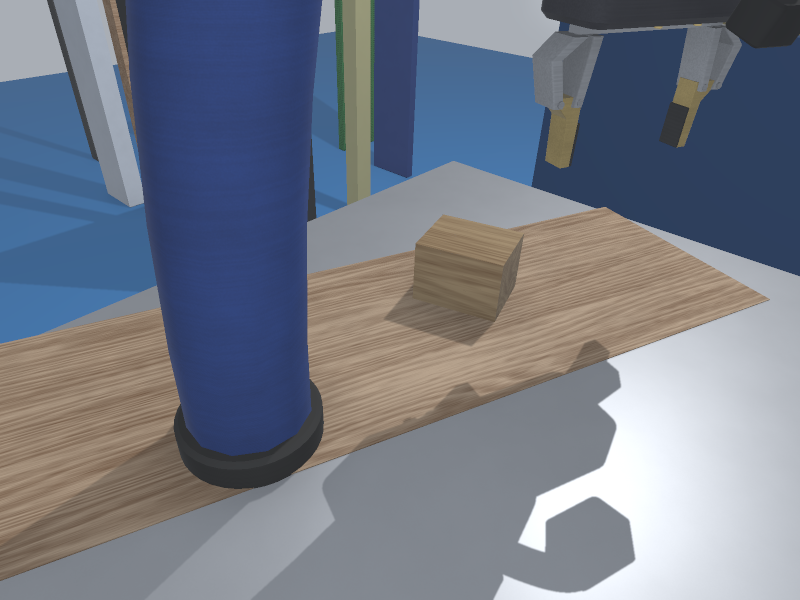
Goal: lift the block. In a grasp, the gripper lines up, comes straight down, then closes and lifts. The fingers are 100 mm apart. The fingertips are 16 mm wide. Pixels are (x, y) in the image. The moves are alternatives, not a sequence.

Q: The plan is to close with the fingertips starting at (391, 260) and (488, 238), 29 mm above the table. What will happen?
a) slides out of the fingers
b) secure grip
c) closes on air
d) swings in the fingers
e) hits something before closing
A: a

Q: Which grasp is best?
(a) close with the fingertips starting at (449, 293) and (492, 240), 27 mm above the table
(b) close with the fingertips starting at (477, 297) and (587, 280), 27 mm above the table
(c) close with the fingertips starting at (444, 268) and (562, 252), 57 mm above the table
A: (a)

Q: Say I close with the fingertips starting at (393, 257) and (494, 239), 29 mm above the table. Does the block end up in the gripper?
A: No

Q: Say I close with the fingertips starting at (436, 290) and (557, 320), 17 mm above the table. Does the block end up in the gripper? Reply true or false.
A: false

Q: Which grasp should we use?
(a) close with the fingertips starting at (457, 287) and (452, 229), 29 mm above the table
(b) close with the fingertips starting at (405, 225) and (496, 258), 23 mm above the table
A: (a)

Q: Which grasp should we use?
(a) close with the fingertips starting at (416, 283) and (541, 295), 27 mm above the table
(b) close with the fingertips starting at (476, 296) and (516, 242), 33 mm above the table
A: (b)
